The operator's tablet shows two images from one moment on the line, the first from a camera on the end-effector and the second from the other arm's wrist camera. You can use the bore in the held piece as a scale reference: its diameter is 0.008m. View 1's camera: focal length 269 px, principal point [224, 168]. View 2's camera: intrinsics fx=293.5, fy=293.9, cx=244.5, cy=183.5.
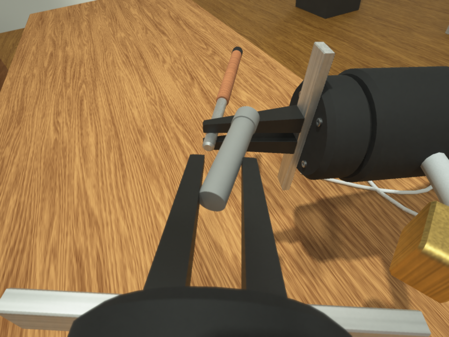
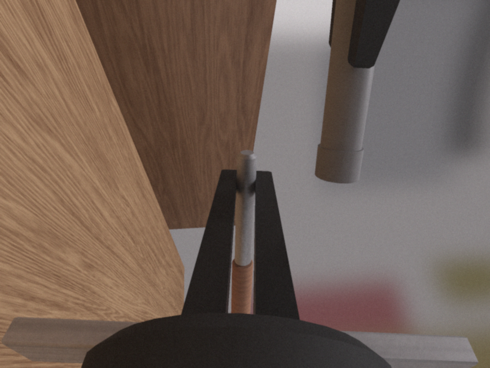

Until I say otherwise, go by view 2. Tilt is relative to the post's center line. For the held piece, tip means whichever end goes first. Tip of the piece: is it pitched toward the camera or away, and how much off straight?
Toward, 8°
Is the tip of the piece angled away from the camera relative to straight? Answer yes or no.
no
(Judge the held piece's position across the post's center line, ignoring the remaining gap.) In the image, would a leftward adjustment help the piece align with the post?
Yes
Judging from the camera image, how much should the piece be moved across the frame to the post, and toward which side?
30 mm toward the left
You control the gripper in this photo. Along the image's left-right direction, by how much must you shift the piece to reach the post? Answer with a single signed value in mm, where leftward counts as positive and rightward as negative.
+30 mm
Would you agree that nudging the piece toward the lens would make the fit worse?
Yes
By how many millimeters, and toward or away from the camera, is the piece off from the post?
17 mm toward the camera.
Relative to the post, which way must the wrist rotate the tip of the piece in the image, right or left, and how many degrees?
Left, 2 degrees
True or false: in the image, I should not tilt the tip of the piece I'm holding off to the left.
False
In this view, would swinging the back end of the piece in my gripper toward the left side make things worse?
Yes
